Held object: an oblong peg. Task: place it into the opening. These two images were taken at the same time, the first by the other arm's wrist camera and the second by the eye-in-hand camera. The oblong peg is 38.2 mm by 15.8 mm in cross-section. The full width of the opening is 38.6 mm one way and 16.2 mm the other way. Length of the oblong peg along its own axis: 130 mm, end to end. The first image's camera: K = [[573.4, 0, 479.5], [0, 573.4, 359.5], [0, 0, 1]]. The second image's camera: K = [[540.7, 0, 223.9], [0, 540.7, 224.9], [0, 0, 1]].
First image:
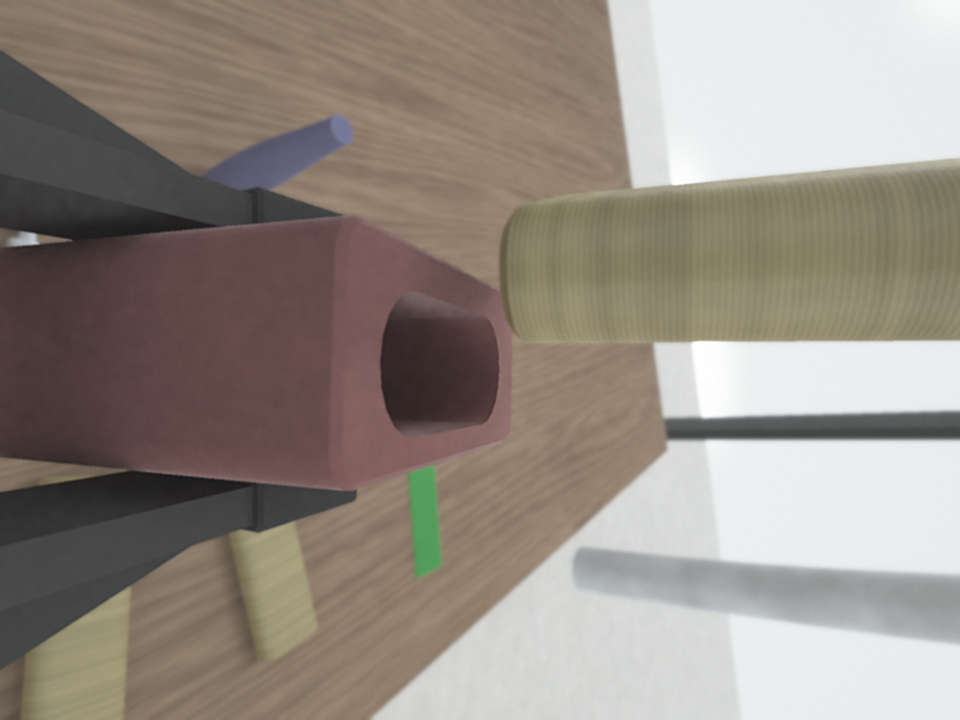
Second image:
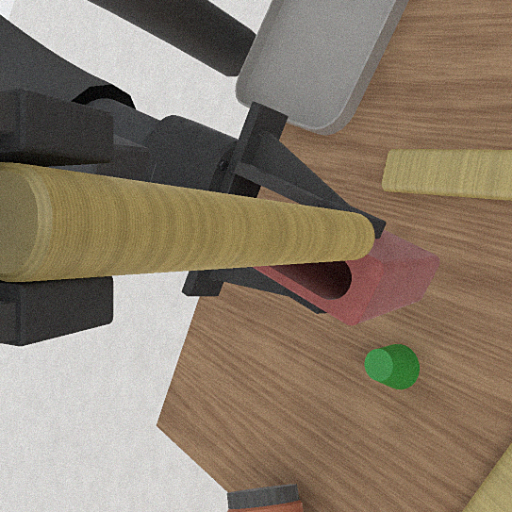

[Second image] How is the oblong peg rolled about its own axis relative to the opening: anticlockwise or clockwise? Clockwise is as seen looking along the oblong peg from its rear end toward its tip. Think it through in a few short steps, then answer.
Across its tip, its midline runs from x=319, y=252 to x=323, y=213
Matched to the opening, that would run from x=313, y=250 to x=329, y=215
So it's rolled about 20° anticlockwise
Answer: anticlockwise

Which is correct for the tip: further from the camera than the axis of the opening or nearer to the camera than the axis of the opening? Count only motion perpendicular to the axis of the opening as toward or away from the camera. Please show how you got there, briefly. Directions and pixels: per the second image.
The second image: tip at x=321, y=232, opening at x=304, y=262
The first image: tip at x=539, y=260, opening at x=454, y=367
Let g be the gap along the axis, d the offset away from the second image's camera, and s the offset downward in the second image
s ≈ -10.5 mm
In the second image it looks -6.6 mm out along the axis: 0.42 g + 0.91 d + 0.06 s = -6.6
In the first image it looks 11.1 mm out along the axis: 0.93 g - 0.34 d + 0.17 s = 11.1
Solving: g = 9.8 mm, d = -11.1 mm
Answer: nearer

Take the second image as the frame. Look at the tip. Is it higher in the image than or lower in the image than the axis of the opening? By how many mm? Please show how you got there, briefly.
Tip at x=321, y=232, opening at x=304, y=262
Gap along the axis ≈ 9.9 mm
Pushed straight in, it lands at x=331, y=233
Its miss has a component of 28.8 px toward the top of the picture
Scale that way ≈ 2.75 px/mm
Offset = 28.8 / 2.75 = 10.5 mm
Answer: 10.5 mm higher

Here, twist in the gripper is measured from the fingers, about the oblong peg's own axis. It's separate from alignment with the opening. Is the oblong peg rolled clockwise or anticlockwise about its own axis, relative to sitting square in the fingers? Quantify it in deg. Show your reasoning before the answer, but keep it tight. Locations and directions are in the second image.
Across its tip, its midline runs from x=319, y=252 to x=323, y=213
Square in the fingers, that would run from x=320, y=252 to x=321, y=213
So it's rolled about 5° clockwise
Answer: 5° clockwise

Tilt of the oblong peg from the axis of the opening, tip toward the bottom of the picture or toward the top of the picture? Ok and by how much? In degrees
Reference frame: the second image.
0°
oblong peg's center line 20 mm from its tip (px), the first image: x=699, y=251
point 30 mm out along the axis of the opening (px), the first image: x=701, y=370
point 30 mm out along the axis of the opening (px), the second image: x=265, y=265
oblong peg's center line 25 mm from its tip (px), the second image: x=288, y=231
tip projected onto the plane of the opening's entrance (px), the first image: x=469, y=264
